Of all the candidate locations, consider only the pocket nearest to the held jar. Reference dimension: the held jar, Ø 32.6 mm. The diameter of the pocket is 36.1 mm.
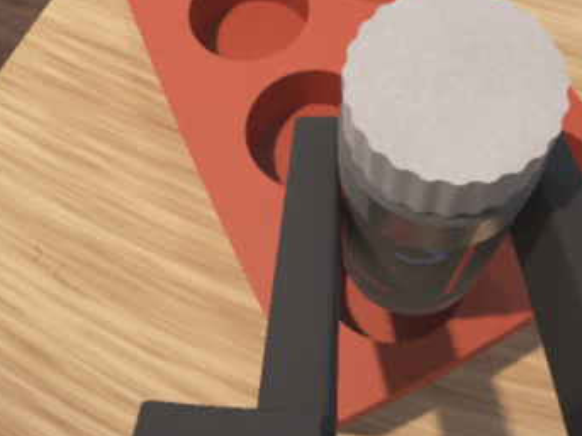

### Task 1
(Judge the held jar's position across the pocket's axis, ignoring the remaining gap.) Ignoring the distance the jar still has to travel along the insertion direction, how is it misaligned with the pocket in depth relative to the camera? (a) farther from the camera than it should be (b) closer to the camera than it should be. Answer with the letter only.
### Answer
a
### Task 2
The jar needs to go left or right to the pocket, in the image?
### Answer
Left
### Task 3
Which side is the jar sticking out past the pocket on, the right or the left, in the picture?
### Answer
right
